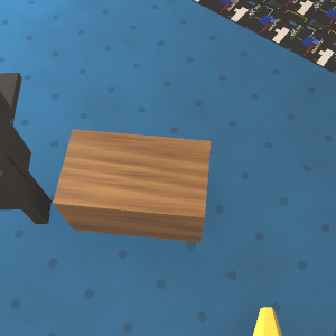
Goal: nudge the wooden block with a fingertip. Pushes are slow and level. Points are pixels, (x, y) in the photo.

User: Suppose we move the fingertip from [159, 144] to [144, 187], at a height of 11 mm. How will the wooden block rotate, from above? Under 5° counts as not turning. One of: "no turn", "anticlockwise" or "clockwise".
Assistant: no turn
